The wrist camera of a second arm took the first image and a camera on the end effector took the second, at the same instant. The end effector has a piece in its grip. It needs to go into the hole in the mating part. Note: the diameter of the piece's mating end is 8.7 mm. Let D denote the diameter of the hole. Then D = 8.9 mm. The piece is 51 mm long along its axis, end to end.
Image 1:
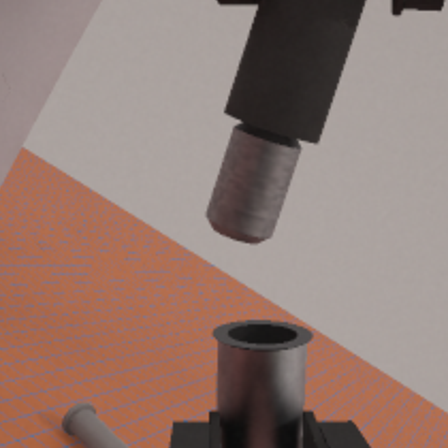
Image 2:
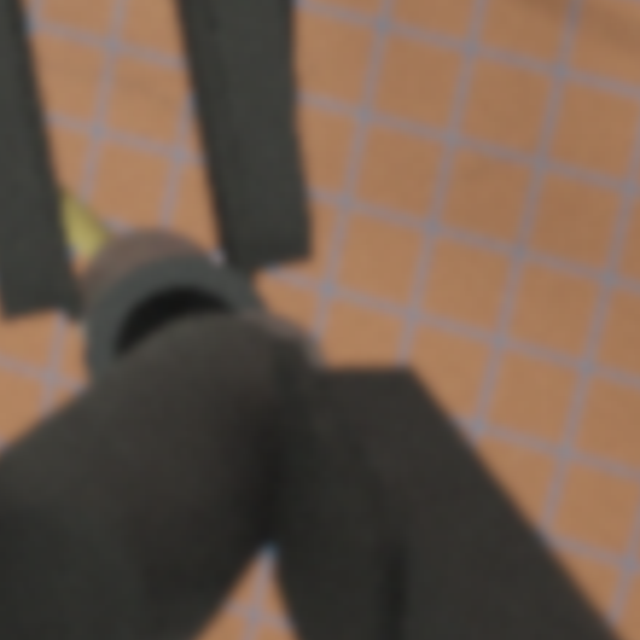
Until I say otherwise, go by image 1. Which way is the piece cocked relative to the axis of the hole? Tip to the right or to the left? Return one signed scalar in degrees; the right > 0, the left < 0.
-17
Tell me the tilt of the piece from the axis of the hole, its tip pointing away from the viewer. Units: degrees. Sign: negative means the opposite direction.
2
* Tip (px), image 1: (235, 234)
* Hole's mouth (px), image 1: (262, 334)
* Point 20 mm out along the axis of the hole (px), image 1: (266, 176)
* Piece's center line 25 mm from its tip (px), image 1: (299, 40)
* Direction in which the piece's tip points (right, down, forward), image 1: [-0.30, 0.91, 0.28]
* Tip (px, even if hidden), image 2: (263, 380)
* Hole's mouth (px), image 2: (181, 353)
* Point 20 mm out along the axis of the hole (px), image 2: (215, 409)
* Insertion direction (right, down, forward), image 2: [0.01, -0.04, 1.00]
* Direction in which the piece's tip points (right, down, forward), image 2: [0.30, -0.05, 0.95]
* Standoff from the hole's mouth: 12.6 mm
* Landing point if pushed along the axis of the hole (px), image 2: (238, 347)
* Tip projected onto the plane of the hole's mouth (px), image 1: (233, 333)
